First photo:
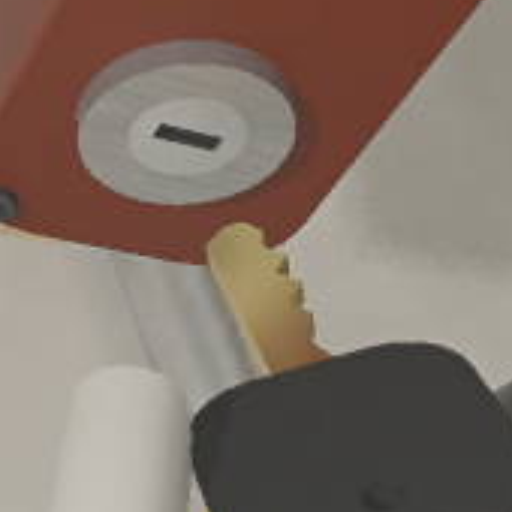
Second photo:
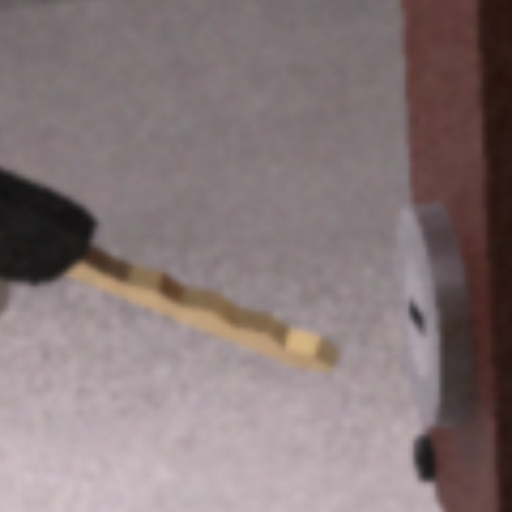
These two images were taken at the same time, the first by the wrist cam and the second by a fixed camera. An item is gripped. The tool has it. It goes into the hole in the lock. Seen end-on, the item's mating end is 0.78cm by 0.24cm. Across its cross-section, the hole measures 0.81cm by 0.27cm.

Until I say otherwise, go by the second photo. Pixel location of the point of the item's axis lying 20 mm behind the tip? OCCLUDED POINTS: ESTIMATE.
(170, 294)

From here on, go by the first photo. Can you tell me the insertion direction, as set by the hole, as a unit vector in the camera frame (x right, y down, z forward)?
[-0.13, -0.74, 0.66]

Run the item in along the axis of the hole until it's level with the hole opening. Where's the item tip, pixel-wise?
(226, 159)

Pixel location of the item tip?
(234, 233)

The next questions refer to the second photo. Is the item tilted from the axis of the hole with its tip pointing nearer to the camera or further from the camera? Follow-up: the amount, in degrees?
7° further

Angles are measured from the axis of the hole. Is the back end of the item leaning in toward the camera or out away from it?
toward

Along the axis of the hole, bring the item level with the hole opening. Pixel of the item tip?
(428, 351)

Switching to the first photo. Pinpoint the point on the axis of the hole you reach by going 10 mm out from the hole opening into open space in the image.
(194, 206)

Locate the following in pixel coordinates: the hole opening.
(187, 137)

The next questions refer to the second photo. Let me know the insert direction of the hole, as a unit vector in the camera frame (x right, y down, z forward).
[0.97, -0.13, 0.22]

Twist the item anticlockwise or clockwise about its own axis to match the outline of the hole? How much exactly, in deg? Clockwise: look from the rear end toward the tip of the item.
30° clockwise

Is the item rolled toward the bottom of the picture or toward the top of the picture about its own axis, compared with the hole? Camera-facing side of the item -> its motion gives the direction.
Up

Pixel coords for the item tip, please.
(333, 361)

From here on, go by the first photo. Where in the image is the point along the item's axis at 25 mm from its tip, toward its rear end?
(294, 344)

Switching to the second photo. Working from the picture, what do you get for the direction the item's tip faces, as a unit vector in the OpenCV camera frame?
[0.88, 0.31, 0.37]

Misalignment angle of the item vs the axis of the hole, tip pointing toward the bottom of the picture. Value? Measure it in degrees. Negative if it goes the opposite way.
27

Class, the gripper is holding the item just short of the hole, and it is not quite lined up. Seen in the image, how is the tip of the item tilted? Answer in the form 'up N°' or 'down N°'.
down 27°

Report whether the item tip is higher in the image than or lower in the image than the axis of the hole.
Lower

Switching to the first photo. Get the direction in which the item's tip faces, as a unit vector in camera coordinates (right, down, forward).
[-0.29, -0.35, 0.89]

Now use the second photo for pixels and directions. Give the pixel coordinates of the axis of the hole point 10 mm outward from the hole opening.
(331, 325)

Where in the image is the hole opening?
(417, 317)

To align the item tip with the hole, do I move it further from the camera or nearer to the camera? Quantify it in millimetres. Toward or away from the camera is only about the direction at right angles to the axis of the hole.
4.9 mm further

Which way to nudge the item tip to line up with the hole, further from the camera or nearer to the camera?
Further

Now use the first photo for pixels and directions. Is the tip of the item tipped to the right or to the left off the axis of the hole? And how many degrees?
11° left
